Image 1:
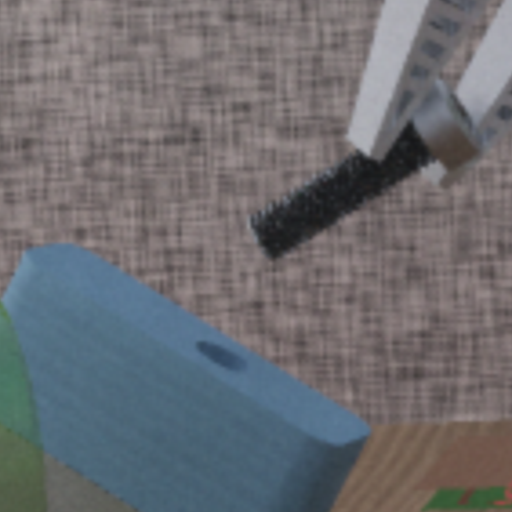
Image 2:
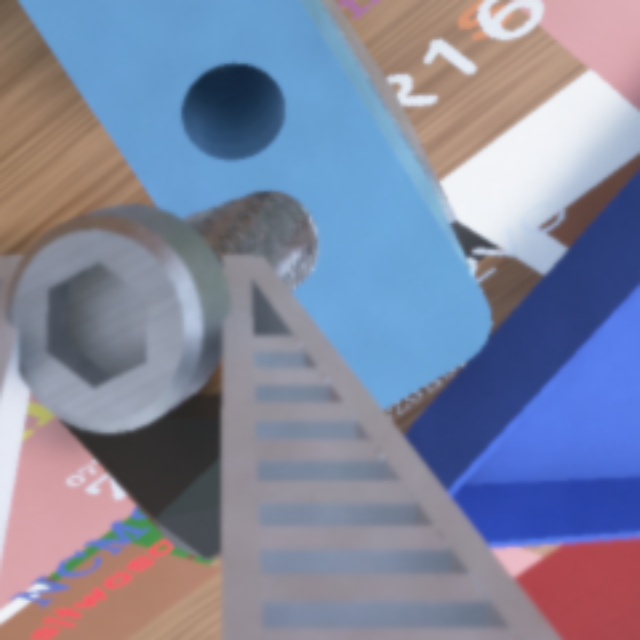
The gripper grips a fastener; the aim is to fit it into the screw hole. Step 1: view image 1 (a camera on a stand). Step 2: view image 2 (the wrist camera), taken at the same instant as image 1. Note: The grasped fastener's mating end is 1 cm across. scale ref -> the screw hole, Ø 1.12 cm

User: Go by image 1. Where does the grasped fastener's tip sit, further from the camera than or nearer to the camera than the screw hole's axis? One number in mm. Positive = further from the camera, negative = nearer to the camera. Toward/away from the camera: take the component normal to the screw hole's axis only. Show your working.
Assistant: Image 1: tip at [260, 240], screw hole at [224, 357]
Image 2: tip at [271, 241], screw hole at [233, 112]
Let g be the gap along the axis, d the offset away from image 1's camera, and s the offset to the right in image 1
s ≈ -3.6 mm
In image 1 it looks 21.5 mm out along the axis: 0.96 g + 0.28 d = 21.5
In image 2 it looks 0.4 mm across the axis (right is positive): -0.83 d - 0.56 s = 0.4
Solving: g = 21.8 mm, d = 1.9 mm
=> 1.9
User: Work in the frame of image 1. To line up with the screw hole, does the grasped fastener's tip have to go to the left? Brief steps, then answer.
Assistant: Tip at [260, 240], screw hole at [224, 357]
Gap along the axis ≈ 21.9 mm
Pushed straight in, it lands at [207, 345]
Its miss has a component of 20.0 px to the left
Scale that way ≈ 5.52 px/mm
Offset = 20.0 / 5.52 = 3.6 mm
=> no
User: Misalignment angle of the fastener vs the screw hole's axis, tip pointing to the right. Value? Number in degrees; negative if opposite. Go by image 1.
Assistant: -31
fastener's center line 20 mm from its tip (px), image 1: [353, 181]
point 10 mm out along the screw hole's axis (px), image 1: [248, 309]
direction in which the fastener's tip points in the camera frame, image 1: [-0.84, 0.50, 0.22]
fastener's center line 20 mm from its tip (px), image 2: [202, 274]
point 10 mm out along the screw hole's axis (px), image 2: [243, 151]
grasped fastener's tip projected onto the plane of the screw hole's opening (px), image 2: [246, 145]
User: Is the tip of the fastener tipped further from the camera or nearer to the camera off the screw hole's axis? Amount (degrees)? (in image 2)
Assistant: 25 degrees further
